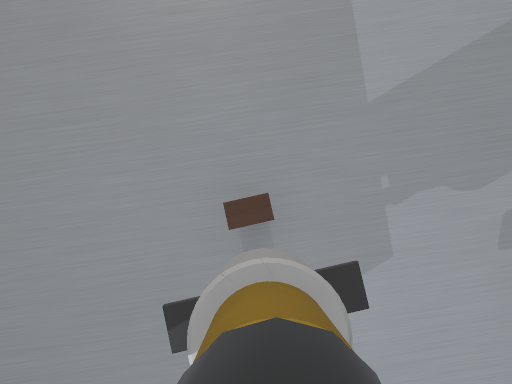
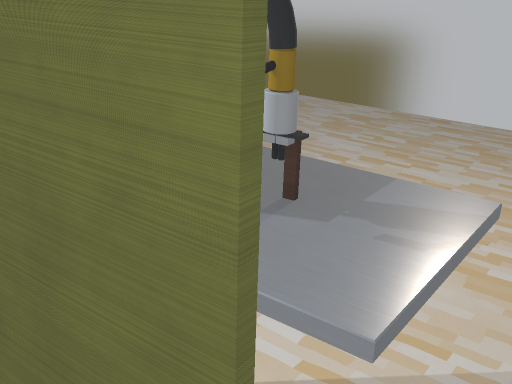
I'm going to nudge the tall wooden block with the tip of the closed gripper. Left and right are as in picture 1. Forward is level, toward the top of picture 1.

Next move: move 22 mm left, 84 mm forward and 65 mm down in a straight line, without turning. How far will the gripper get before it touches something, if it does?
About 18 mm
